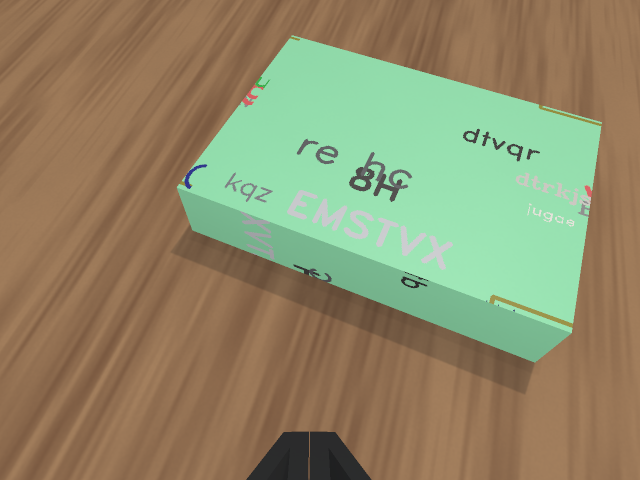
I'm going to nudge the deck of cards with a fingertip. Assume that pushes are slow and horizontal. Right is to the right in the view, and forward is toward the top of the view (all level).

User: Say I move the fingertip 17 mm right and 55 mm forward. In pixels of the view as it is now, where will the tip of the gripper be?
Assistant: (378, 218)

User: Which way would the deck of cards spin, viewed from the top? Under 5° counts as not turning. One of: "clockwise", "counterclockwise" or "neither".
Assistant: neither
